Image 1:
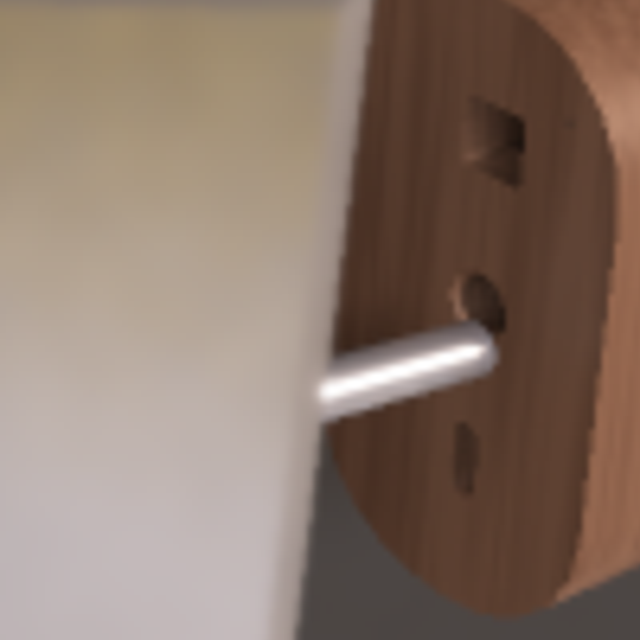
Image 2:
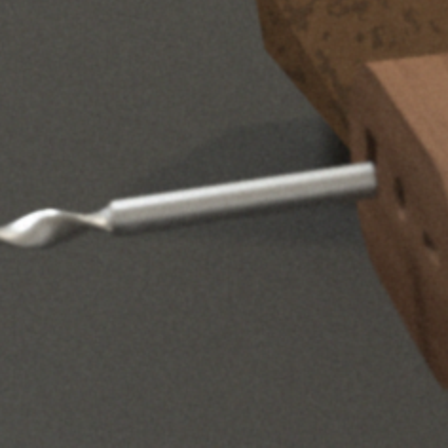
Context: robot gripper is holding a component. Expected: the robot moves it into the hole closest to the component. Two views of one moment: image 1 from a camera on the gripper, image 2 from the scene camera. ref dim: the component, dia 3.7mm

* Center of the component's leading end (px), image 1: [479, 346]
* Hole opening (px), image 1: [478, 306]
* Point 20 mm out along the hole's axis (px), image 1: [234, 401]
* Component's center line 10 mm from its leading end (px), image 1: [352, 381]
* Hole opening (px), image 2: [399, 198]
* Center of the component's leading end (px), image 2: [376, 179]
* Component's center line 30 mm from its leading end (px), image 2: [81, 224]
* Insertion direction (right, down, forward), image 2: [0.96, -0.09, 0.25]
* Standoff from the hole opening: 2.6 mm
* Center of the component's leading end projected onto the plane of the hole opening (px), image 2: [401, 176]
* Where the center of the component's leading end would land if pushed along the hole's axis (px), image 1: [509, 334]
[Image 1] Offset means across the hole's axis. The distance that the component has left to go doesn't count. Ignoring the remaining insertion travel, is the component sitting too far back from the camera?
No.
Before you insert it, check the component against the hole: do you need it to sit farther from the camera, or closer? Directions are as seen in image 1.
Farther
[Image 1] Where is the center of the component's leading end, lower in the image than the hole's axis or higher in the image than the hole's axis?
Lower
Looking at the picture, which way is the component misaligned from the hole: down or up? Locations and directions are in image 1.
Down
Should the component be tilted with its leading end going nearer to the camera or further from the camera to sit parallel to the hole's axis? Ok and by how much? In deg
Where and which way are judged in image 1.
0 deg
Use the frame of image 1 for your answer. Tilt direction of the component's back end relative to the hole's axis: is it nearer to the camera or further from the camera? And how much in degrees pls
0 deg
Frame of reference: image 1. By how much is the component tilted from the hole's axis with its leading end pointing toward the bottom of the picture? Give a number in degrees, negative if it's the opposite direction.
5
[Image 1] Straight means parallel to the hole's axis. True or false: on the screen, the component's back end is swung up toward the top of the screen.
True
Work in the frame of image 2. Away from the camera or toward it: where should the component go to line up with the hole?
Away from it
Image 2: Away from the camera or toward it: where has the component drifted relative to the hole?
Toward it
